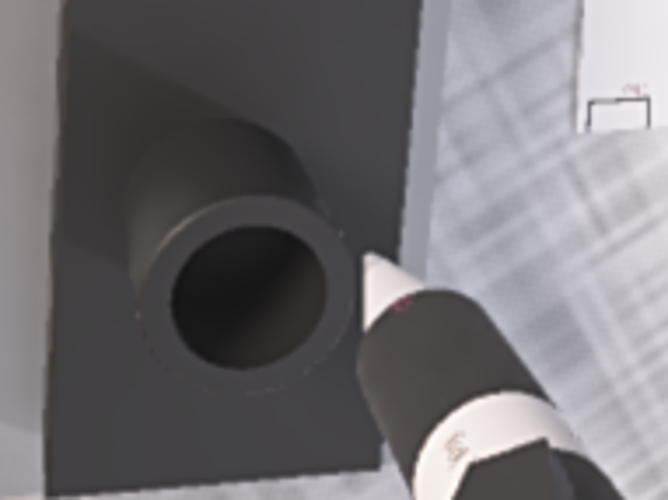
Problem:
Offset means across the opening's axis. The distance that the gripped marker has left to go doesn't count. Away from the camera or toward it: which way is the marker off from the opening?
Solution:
toward

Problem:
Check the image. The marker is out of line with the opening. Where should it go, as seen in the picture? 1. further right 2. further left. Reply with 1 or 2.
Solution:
2

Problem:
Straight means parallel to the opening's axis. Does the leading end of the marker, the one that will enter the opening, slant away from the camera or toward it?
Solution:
away

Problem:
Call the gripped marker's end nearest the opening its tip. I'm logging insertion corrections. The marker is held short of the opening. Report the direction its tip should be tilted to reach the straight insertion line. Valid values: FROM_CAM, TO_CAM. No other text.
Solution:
TO_CAM

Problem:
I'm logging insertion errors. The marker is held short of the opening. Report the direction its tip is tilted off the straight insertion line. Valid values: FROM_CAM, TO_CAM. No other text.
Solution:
FROM_CAM
